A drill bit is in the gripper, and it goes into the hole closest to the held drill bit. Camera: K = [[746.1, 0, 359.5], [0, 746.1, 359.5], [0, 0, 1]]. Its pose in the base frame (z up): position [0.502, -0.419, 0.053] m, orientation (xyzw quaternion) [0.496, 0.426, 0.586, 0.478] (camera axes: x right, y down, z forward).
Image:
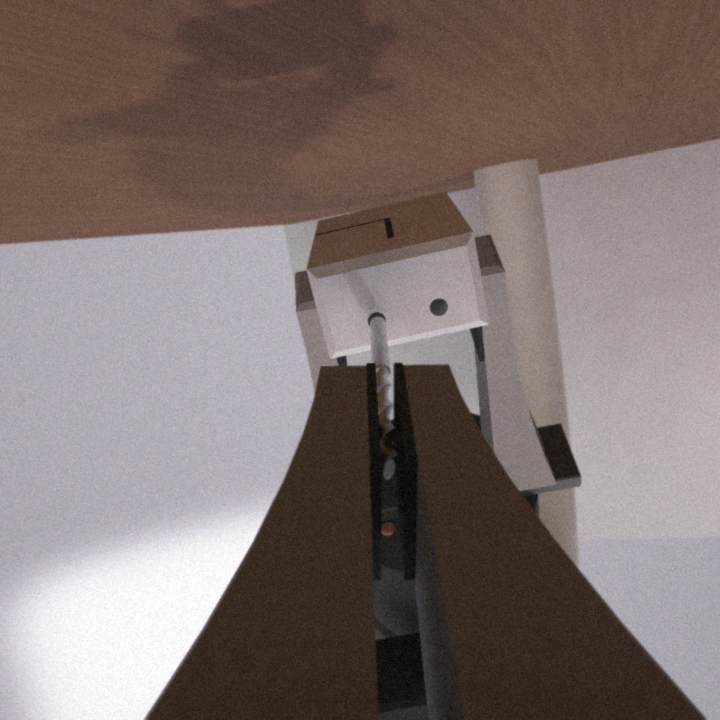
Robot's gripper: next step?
It's lined up and straight, so push it straight in.
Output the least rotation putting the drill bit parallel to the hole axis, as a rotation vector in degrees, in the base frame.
[0, 0, 0]
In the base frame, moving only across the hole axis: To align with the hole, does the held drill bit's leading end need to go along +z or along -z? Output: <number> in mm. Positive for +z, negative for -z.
-0.1
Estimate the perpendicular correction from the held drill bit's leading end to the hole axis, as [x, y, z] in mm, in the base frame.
[0.0, -0.1, -0.1]
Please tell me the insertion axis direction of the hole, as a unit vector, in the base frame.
[0.97, 0.09, -0.23]
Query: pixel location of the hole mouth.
[376, 320]
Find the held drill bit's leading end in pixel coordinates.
[377, 323]
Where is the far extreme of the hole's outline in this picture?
[377, 329]
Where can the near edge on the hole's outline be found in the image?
[376, 312]
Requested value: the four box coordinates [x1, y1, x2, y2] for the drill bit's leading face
[369, 316, 385, 330]
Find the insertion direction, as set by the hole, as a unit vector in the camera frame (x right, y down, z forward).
[0.00, -0.37, 0.93]
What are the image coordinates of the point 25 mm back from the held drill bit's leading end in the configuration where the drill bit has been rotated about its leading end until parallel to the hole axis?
[381, 368]
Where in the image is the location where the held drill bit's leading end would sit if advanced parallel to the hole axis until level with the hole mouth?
[377, 321]
